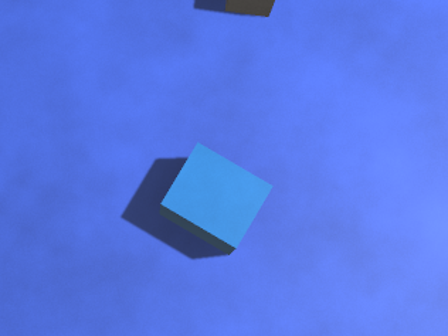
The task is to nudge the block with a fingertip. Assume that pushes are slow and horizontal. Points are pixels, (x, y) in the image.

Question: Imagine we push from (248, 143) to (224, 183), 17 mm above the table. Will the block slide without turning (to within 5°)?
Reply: Yes
